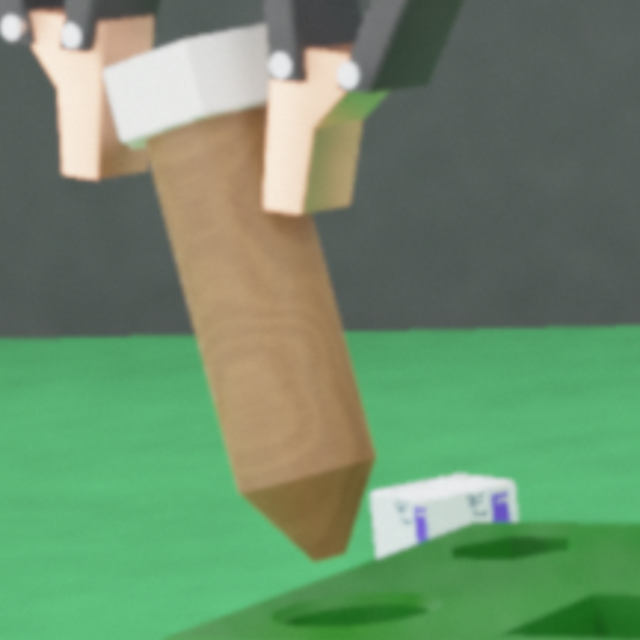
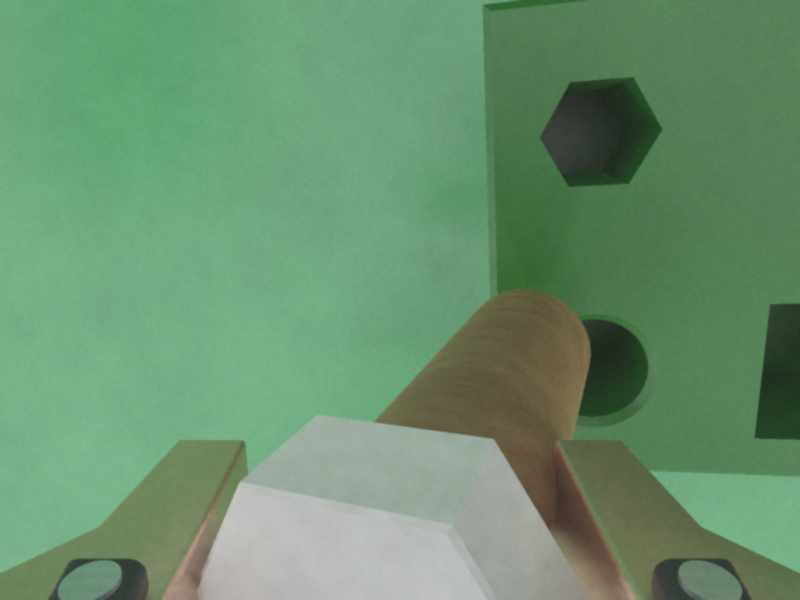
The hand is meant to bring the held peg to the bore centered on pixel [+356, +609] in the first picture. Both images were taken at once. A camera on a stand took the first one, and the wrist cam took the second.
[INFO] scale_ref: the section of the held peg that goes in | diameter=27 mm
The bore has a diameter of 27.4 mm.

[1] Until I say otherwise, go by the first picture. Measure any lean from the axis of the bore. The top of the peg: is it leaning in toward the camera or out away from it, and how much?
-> Out away from the camera, 7 degrees
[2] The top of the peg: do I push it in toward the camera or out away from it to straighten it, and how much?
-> In toward the camera, 7 degrees
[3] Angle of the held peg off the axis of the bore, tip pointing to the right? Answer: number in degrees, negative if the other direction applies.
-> 10
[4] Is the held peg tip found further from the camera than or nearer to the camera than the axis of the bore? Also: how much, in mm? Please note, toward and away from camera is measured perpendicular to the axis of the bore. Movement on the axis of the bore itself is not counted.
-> further, 20.1 mm
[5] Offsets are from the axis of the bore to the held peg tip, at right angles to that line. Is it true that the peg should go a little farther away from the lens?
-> No
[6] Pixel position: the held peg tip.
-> (329,558)
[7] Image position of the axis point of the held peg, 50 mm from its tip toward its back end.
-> (261,302)
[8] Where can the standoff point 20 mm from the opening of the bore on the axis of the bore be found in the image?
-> (346,501)
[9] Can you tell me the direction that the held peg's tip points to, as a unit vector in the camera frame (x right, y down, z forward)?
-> [0.26, 0.97, -0.04]
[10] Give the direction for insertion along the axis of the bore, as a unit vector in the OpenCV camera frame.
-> [0.10, 0.99, 0.10]
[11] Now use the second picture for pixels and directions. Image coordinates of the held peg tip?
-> (537,326)
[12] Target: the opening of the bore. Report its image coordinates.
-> (593,372)
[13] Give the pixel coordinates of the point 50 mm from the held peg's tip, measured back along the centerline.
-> (488,419)
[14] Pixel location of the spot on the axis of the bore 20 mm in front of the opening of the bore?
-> (606,408)
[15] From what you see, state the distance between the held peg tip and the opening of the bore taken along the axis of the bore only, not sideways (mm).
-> 6.4 mm
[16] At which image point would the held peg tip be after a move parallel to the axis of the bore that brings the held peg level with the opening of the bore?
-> (536,318)
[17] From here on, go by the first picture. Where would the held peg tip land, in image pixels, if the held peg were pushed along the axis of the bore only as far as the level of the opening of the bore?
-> (332,591)
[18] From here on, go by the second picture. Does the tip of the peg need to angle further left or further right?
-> Further left
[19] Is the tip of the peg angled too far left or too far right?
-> Too far right
